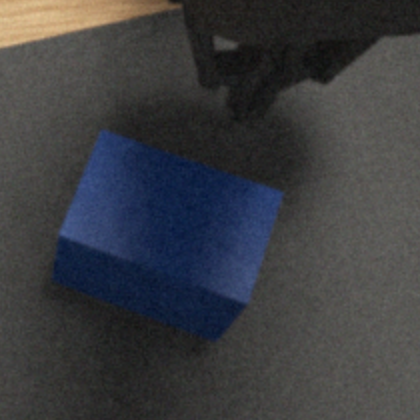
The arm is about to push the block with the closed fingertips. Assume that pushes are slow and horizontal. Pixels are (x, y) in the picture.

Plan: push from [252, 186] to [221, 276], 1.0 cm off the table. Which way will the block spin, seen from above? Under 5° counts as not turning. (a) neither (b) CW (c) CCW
b
